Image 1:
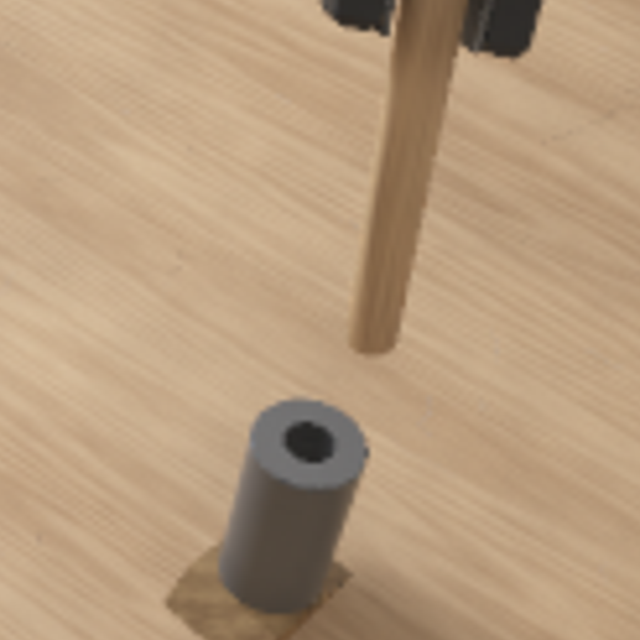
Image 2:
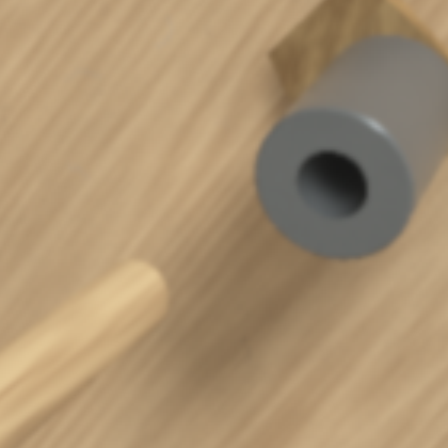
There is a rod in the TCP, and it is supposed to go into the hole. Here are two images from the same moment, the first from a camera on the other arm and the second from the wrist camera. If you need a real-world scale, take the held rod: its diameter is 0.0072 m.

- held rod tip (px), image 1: (370,336)
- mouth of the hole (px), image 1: (309,442)
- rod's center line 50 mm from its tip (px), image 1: (429,26)
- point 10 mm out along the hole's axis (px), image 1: (322,400)
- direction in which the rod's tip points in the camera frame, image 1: [-0.01, 0.62, 0.79]
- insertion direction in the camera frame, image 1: [-0.11, 0.63, 0.77]
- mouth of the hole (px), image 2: (332,184)
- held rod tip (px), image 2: (135,294)
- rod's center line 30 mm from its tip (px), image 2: (11,395)
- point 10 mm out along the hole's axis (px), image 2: (311,213)
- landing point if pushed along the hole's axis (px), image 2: (236,179)
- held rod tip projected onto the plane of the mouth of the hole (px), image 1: (318,500)
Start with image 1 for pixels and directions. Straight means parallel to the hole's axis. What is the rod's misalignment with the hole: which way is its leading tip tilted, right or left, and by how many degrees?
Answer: Right, 5 degrees
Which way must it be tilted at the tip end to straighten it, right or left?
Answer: left
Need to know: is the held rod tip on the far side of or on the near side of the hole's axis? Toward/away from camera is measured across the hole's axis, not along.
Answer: near side
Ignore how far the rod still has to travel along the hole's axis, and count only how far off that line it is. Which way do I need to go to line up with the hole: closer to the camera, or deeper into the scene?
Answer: Deeper into the scene.
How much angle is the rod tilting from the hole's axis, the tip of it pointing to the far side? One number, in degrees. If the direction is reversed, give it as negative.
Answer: +2
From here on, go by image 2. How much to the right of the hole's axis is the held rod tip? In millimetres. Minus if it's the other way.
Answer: -11.5
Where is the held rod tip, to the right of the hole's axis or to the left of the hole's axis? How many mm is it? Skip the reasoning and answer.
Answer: left, 11.5 mm
